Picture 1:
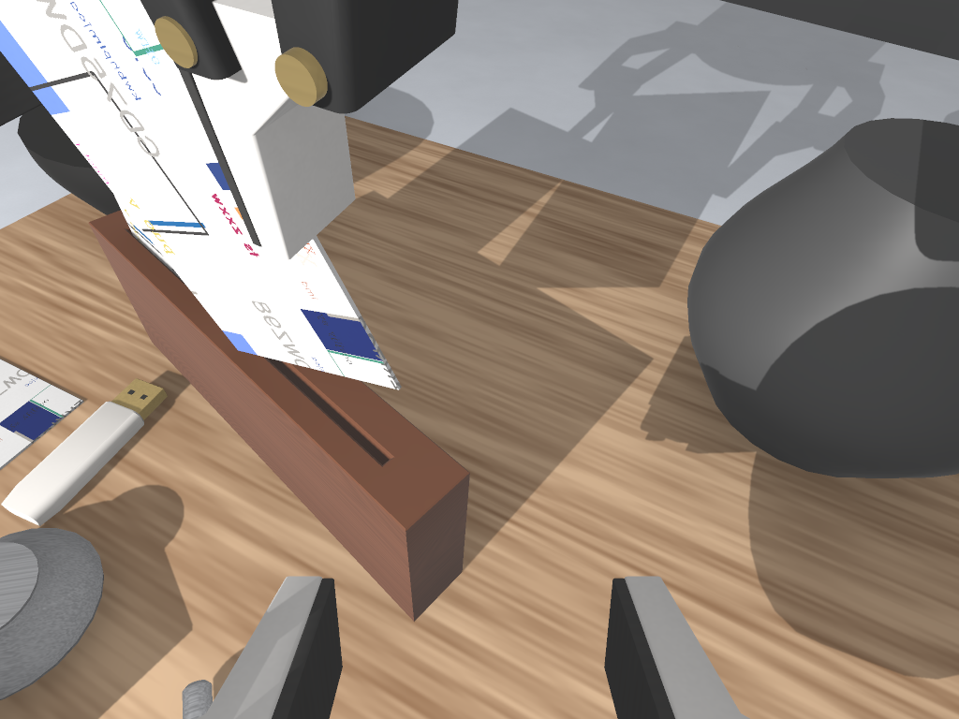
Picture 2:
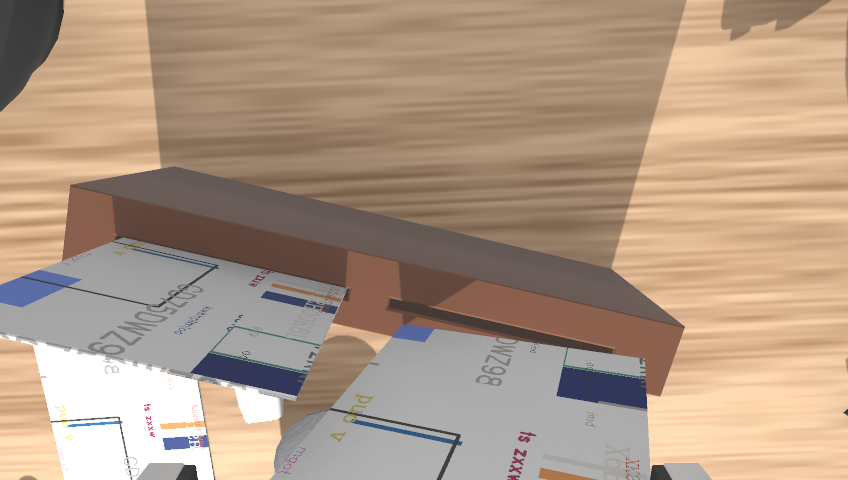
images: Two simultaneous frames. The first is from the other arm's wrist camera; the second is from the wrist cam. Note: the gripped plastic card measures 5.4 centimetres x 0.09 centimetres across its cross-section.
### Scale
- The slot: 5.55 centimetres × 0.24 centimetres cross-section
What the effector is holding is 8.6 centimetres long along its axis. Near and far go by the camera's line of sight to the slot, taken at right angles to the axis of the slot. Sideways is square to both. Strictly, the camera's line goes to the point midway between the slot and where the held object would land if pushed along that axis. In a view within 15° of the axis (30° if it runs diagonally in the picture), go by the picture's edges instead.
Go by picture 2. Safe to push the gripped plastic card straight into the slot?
No. Swing the gripped plastic card's tail end 20° right, pivoting on its tip. Twist it 13° clockwise, as seen from its tail end. Move the gripped plastic card 1.9 mm left. Then push it straight in.
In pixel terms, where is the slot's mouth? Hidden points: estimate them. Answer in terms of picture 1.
(309, 390)
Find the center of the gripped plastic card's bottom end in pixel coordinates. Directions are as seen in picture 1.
(311, 367)
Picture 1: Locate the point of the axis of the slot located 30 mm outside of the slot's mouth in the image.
(285, 296)
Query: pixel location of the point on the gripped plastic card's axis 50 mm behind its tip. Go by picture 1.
(170, 165)
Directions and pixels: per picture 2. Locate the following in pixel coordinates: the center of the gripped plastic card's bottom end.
(515, 341)
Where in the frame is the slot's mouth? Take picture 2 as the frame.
(501, 329)
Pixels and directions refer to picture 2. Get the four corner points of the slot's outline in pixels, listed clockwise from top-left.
(390, 298), (614, 349), (611, 358), (387, 308)
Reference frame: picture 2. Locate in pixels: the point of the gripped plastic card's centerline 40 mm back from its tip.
(469, 455)
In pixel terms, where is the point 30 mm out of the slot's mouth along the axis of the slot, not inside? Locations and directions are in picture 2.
(523, 387)
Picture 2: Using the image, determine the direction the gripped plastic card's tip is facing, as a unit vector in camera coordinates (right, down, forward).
[0.33, -0.29, 0.90]
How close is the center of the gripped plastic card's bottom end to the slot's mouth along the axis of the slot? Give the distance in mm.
9.0 mm
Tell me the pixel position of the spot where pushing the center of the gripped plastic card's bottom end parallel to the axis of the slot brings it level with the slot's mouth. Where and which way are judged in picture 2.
(509, 327)
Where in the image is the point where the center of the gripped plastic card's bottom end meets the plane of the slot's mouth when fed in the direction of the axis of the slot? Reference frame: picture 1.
(317, 392)
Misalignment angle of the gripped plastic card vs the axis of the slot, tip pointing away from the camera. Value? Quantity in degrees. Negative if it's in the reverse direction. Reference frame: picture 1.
-12
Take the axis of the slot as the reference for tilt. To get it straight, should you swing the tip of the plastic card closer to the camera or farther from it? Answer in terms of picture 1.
farther
